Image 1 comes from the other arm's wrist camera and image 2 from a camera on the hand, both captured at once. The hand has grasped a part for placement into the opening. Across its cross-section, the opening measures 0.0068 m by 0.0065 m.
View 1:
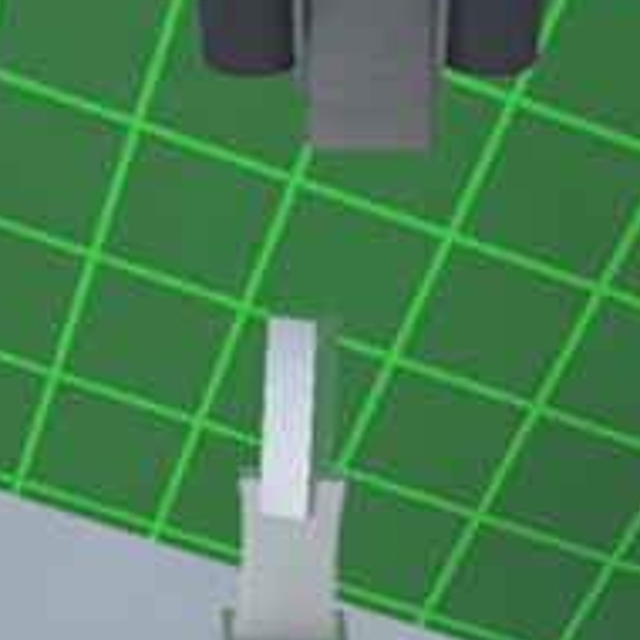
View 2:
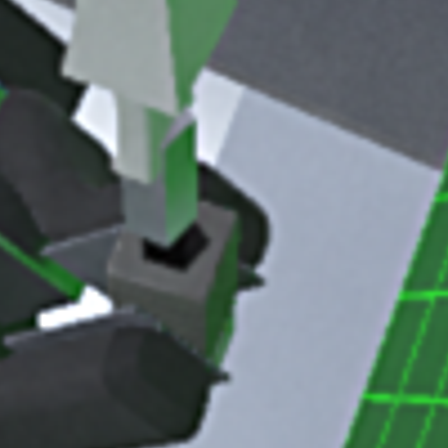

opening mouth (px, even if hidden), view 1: (370,143)
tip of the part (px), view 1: (301,312)
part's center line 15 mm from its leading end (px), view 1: (292,477)
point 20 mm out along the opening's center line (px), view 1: (370,372)
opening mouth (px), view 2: (173,240)
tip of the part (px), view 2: (159,214)
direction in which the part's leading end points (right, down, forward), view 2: [0.03, 0.53, 0.85]
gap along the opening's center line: 14.9 mm
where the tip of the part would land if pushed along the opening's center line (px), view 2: (161,295)
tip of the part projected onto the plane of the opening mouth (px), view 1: (300,142)
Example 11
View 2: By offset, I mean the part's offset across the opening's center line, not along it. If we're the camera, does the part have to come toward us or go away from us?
away from us
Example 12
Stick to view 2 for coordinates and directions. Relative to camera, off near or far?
Near
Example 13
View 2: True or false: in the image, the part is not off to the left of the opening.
False
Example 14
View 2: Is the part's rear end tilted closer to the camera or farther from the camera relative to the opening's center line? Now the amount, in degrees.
3.4 degrees closer
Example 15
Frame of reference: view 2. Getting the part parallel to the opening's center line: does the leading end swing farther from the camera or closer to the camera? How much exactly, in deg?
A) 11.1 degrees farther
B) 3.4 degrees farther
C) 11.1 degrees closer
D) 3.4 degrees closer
D
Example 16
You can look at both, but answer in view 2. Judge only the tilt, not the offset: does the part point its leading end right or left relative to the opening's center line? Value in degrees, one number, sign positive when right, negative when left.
+0.8
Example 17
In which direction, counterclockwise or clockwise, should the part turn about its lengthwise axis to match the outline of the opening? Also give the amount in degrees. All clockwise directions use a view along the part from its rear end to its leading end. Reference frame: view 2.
4.8 degrees counterclockwise
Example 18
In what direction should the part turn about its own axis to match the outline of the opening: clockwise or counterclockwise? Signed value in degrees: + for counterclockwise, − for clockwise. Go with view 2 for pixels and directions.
+4.8
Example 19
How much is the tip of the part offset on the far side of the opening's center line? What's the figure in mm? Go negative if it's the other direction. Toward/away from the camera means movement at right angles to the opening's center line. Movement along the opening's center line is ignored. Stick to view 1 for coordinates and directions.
+1.0
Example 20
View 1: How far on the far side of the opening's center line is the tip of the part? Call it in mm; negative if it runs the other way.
+1.0
